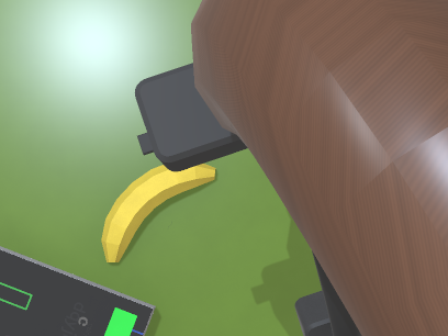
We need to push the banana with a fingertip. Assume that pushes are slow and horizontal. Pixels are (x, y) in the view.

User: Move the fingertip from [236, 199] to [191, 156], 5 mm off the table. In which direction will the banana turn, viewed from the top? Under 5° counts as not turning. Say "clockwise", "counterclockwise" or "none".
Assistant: counterclockwise
